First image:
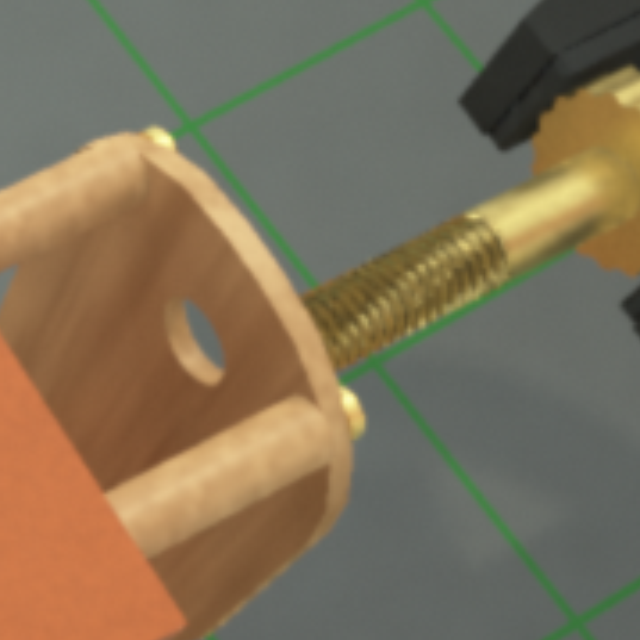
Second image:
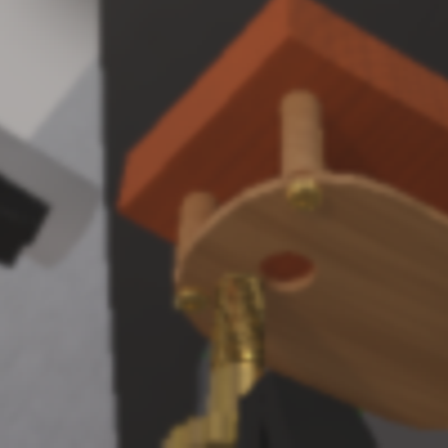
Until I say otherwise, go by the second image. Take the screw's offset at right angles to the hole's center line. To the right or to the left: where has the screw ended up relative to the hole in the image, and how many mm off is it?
To the left, 5.5 mm
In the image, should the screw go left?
No
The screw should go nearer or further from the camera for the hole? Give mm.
Nearer, 1.5 mm.
